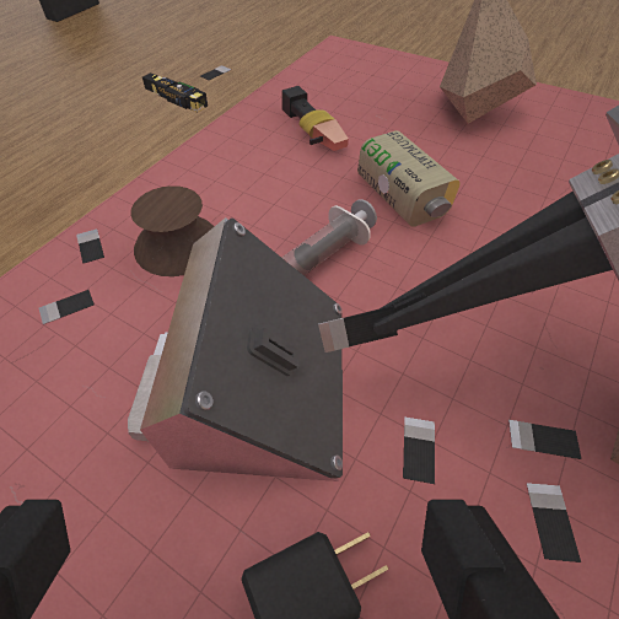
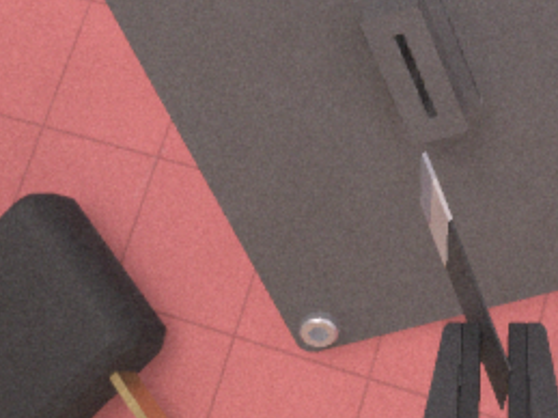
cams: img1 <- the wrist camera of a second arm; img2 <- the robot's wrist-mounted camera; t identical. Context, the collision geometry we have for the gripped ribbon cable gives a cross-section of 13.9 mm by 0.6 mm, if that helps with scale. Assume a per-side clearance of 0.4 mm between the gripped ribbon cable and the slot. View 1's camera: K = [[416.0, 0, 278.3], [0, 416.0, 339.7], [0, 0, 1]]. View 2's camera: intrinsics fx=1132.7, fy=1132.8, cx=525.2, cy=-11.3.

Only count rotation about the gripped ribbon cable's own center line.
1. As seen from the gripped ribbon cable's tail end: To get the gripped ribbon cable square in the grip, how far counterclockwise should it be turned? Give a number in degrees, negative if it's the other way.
4
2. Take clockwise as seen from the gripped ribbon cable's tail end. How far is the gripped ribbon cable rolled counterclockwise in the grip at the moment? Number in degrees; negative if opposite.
-4
